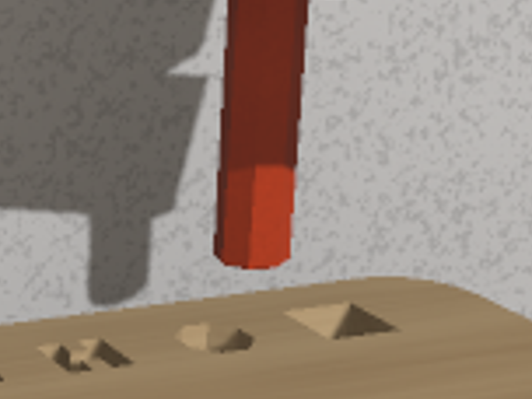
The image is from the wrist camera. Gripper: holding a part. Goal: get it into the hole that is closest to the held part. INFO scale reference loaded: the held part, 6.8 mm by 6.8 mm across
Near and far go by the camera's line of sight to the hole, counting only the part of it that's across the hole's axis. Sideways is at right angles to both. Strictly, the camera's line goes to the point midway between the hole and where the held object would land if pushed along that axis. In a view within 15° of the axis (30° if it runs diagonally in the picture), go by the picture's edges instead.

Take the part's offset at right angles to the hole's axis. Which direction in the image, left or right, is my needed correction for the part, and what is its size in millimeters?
Left, 2.7 mm
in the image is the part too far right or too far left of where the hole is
too far right
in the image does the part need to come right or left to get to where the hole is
left
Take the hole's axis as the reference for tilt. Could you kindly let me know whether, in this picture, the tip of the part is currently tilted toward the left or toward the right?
The tip is tilted toward the right.
